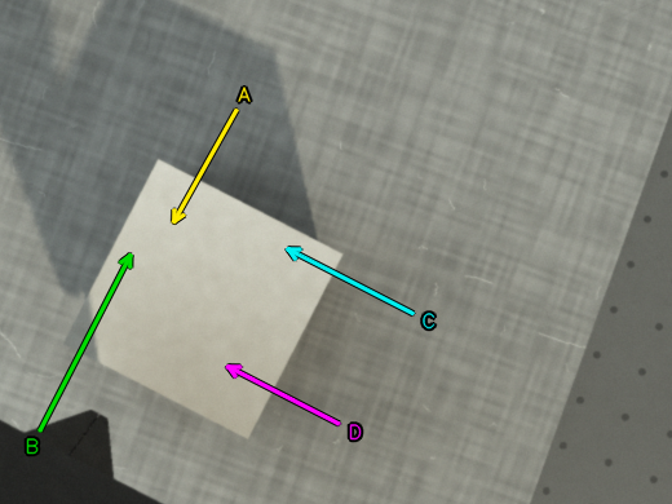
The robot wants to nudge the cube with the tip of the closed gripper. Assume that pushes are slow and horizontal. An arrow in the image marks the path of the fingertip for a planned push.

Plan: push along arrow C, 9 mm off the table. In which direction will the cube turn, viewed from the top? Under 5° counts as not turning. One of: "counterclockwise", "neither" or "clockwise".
counterclockwise
